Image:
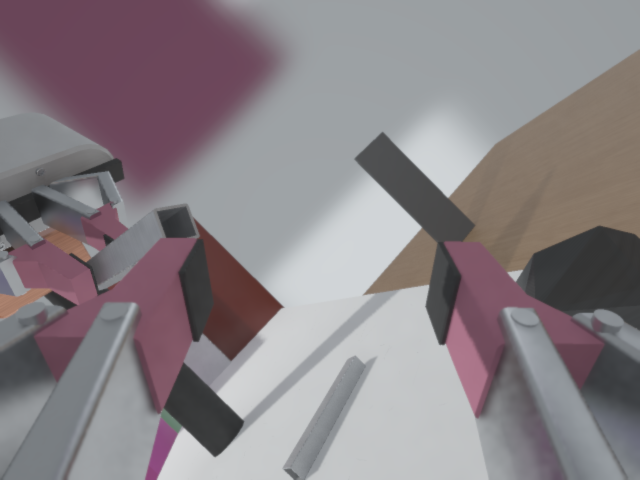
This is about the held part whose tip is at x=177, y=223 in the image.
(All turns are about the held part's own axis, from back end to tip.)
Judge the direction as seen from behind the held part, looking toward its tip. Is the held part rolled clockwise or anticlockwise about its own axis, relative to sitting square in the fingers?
Anticlockwise
